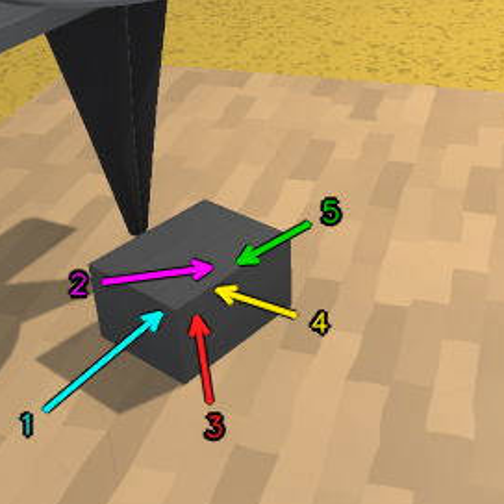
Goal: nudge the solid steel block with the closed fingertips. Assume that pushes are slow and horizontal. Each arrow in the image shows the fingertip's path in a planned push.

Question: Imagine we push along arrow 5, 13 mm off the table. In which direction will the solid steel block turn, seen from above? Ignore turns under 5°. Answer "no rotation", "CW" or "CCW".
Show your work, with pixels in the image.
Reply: The push goes from [307, 224] to [240, 261].
In the image, it goes mostly left.
The center of mass is at [195, 285].
The push's line passes through the center of mass.
Pushing left, through the center of mass, slides it with almost no turn.
Answer: no rotation
